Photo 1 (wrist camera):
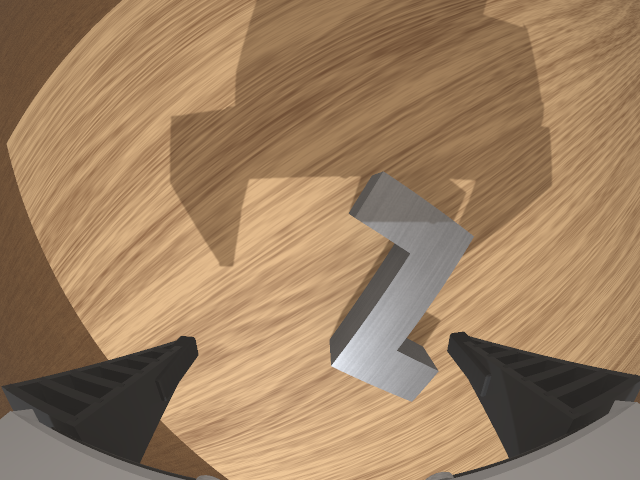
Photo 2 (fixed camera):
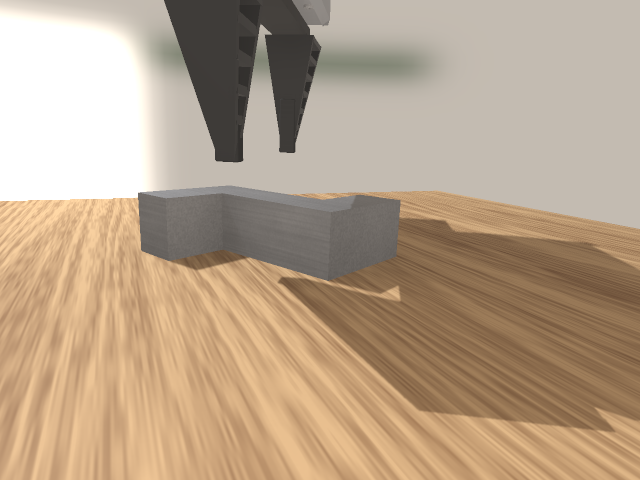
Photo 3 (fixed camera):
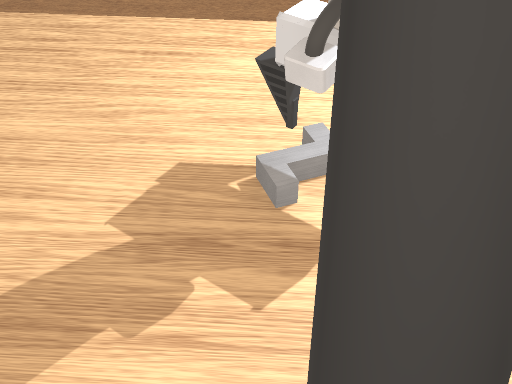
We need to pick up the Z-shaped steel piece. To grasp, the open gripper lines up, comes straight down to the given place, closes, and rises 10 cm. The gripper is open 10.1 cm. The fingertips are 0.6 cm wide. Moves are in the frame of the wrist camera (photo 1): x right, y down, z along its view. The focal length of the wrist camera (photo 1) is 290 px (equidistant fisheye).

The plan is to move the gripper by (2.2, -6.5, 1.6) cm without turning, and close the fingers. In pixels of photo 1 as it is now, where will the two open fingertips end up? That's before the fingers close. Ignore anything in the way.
(254, 188) and (477, 188)

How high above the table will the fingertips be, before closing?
1.5 cm

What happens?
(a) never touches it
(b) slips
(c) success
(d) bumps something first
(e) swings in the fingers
b

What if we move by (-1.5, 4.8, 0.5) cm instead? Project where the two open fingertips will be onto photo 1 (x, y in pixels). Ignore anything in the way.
(186, 427) and (399, 434)

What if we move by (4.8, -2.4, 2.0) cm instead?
(316, 283) and (515, 274)
